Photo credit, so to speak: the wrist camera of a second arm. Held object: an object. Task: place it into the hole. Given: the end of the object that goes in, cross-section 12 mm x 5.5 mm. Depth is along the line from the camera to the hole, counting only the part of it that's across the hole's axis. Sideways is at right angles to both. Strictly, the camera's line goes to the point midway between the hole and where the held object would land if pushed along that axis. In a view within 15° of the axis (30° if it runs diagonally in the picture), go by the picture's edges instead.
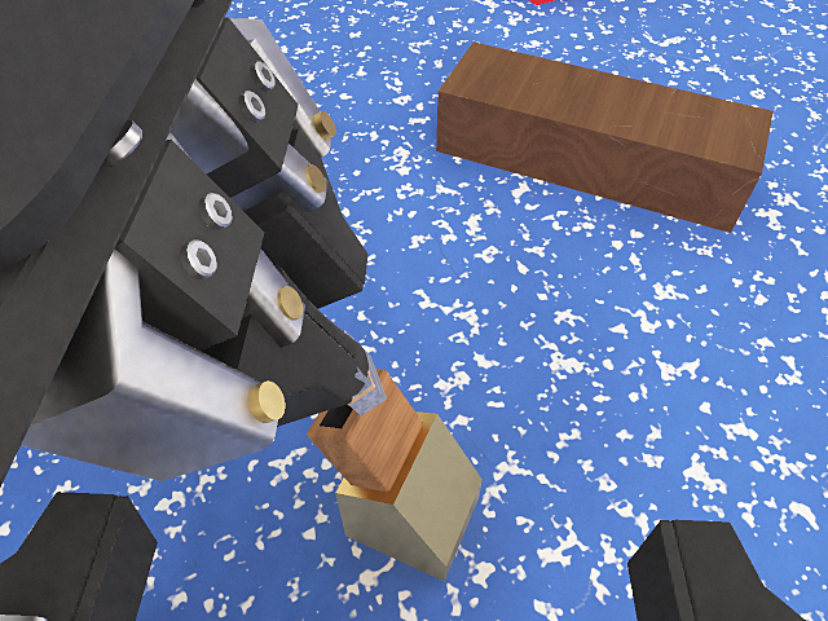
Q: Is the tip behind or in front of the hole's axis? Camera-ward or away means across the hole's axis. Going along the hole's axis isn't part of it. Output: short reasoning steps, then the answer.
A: Tip at (367, 385), hole at (345, 400)
Gap along the axis ≈ 3.6 mm
Pushed straight in, it lands at (376, 398)
Its miss has a component of 16.8 px toward the viewer
Scale that way ≈ 3.34 px/mm
Offset = 16.8 / 3.34 = 5.0 mm
=> In front
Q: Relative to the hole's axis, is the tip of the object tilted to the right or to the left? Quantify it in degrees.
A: Right, 8°
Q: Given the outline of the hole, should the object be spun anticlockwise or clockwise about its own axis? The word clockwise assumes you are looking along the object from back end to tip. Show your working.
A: Across its tip, its midline runs from (355, 393) to (378, 377)
Matched to the hole, that would run from (356, 385) to (378, 386)
So it's rolled about 43° anticlockwise
=> Clockwise
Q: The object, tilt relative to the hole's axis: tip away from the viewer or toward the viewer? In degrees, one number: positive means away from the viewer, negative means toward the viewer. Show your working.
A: Tip at (367, 385)
10 mm back along its center line: (334, 355)
If it were straight, that would be at (339, 348)
The difference has a component of 1.9 px toward the viewer
At about 3.25 px/mm, that's 1.9 / 3.25 = 0.6 mm
Its back end leans asin(0.6 / 10) = 3° that way, so its tip points away from the viewer
=> 3
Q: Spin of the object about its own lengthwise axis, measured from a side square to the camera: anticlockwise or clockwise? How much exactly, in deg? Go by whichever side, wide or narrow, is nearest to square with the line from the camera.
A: Clockwise, 19°
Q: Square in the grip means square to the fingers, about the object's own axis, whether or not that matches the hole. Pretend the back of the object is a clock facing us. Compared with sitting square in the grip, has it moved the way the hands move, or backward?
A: It has moved backward, 21°.
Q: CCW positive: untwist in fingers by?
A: -21°
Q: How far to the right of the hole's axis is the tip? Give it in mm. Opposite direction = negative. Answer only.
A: 4.8
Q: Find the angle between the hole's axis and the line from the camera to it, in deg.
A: 52°
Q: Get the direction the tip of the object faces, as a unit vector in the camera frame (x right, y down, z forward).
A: [0.51, 0.58, 0.63]
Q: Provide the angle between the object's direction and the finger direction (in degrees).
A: 0°
